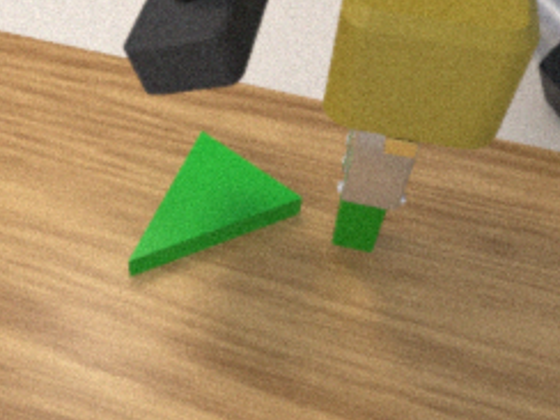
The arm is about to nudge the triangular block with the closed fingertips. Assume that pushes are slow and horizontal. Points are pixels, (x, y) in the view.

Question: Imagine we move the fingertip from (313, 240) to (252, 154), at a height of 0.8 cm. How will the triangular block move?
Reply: It slides, and turns counterclockwise by about 55° (seen from above).
